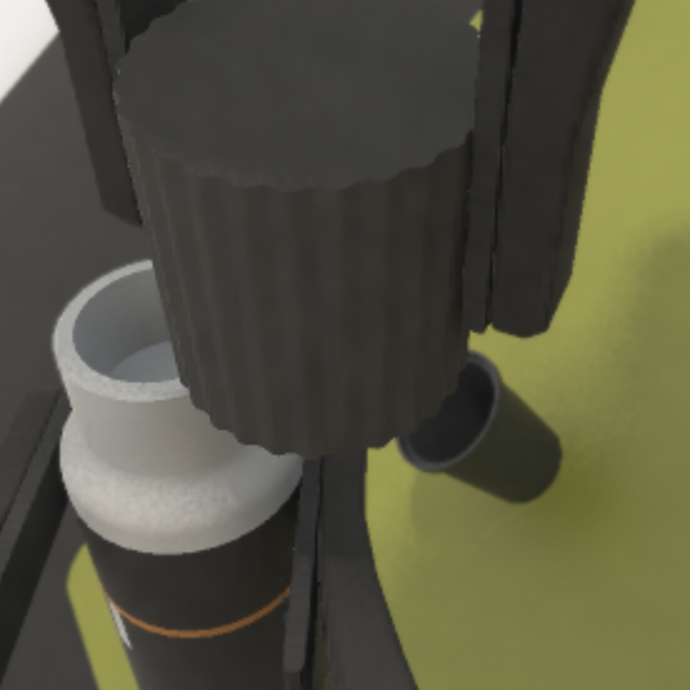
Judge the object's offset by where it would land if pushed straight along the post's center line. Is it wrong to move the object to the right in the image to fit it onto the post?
Yes
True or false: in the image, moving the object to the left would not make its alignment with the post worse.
True
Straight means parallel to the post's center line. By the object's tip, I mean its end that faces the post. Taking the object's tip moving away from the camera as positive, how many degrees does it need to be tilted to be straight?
-6°
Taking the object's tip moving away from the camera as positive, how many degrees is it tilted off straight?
6°
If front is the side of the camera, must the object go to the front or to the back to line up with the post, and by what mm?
To the back, 9.9 mm.
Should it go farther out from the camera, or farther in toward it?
Farther out from the camera, 9.9 mm.
